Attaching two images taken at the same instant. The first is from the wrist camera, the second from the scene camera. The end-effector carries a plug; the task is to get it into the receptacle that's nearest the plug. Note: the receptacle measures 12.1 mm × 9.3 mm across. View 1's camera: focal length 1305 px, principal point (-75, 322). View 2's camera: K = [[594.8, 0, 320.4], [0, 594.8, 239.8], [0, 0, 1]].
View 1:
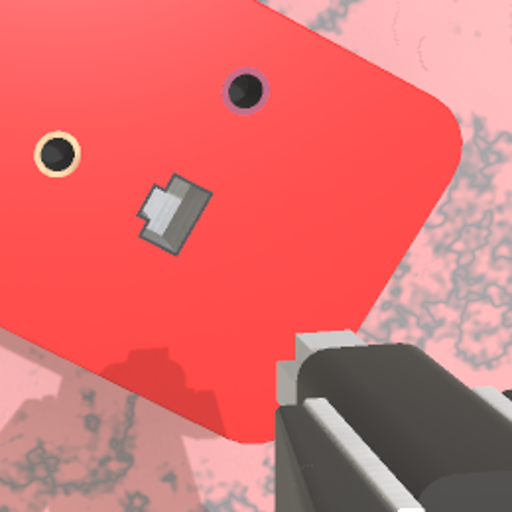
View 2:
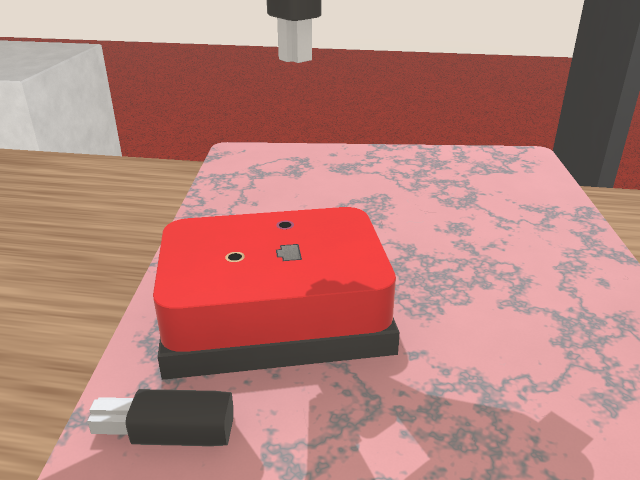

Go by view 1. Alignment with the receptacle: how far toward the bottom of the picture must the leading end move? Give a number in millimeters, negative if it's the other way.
-3.5
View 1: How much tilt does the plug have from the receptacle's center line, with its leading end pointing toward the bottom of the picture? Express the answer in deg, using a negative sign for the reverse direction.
0.0
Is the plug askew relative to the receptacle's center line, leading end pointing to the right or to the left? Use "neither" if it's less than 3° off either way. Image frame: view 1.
neither
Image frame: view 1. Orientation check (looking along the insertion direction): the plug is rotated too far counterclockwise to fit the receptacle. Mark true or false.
True
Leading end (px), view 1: (321, 377)
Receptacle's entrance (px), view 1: (175, 215)
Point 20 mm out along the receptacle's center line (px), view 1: (197, 237)
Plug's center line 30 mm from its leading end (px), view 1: (409, 471)
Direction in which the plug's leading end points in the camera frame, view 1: [0.00, -0.27, 0.96]
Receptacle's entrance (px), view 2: (290, 252)
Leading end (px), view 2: (295, 58)
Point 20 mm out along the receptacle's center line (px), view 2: (289, 212)
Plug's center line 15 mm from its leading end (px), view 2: (294, 15)
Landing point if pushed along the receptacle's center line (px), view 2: (299, 254)
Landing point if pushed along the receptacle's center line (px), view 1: (188, 234)
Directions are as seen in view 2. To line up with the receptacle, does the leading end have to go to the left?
Yes
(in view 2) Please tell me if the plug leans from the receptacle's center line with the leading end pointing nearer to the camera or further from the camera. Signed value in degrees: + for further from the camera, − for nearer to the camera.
0.0
